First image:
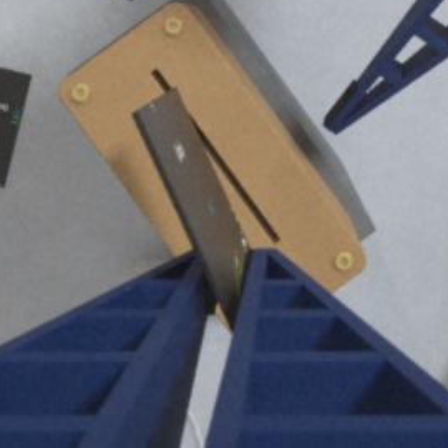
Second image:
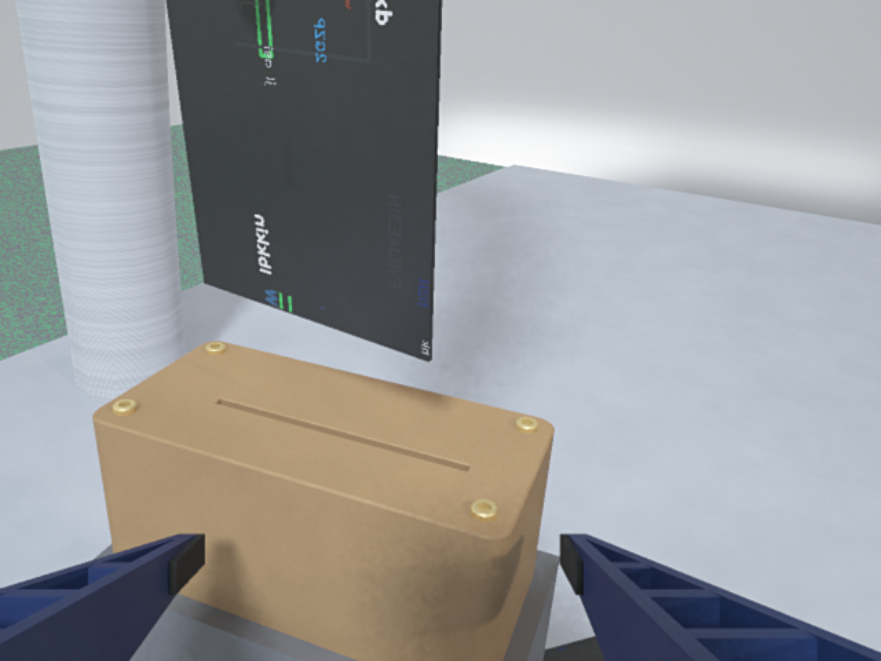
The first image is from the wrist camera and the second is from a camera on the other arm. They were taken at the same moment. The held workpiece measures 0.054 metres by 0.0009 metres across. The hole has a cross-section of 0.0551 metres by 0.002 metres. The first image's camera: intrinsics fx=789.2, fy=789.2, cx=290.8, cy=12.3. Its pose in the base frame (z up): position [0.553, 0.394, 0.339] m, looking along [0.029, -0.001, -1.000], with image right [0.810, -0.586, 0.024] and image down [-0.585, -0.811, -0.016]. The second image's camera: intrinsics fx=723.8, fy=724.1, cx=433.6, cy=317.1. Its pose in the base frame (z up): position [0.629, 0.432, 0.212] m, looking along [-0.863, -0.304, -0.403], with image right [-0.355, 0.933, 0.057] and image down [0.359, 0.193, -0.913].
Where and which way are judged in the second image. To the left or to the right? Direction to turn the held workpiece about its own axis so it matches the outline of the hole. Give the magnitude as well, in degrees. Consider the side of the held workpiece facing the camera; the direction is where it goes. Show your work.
Across its tip, its midline runs from [210, 285] to [423, 359]
Matched to the hole, that would run from [193, 294] to [436, 346]
So it's rolled about 11° to the left
Final answer: 11° right
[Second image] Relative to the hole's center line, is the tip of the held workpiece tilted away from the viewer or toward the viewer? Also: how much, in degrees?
4° away
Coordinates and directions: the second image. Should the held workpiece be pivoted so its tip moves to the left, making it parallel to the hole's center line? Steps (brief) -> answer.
Tip at [307, 319]
50 mm back along its center line: [289, 32]
If it were straight, that would be at [303, 30]
The difference has a component of 13.3 px to the left
At about 6.53 px/mm, that's 13.3 / 6.53 = 2.0 mm
Its tail end leans asin(2.0 / 50) = 2° that way, so its tip points to the right
Final answer: Yes
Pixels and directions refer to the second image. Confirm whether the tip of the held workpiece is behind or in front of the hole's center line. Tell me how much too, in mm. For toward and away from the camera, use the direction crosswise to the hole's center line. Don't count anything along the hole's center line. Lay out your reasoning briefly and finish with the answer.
Tip at [307, 319], hole at [335, 432]
Gap along the axis ≈ 23.2 mm
Pushed straight in, it lands at [309, 425]
Its miss has a component of 7.5 px away from the viewer
Scale that way ≈ 2.76 px/mm
Offset = 7.5 / 2.76 = 2.7 mm
Final answer: 2.7 mm behind
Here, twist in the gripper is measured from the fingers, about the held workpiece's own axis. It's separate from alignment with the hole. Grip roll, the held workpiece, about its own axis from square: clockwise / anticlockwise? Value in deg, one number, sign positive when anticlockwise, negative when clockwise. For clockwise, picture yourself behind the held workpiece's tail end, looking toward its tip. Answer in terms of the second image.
25
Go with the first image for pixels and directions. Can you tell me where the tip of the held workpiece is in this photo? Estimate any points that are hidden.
[223, 193]
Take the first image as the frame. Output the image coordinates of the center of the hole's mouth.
[215, 156]
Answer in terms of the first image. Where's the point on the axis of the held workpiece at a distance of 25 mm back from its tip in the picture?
[223, 214]
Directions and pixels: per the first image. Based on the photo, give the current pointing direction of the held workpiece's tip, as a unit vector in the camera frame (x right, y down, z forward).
[-0.09, 0.06, 0.99]
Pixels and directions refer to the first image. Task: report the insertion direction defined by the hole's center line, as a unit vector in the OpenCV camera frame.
[-0.02, 0.02, 1.00]
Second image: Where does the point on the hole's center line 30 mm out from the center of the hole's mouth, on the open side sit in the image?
[336, 290]
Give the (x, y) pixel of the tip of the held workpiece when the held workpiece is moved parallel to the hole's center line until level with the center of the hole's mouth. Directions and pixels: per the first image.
[228, 174]
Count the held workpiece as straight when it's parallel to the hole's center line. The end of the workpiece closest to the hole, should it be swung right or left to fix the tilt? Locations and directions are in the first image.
It should be swung right.
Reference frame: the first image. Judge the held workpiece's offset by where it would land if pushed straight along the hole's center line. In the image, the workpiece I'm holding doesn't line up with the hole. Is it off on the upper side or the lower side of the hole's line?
lower
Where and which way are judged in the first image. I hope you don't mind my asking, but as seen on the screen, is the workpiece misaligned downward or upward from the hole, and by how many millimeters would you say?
Downward, 4.7 mm
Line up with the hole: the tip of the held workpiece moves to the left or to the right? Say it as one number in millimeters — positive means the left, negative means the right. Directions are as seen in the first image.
3.5
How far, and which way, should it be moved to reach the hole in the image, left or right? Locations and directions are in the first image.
3.5 mm left
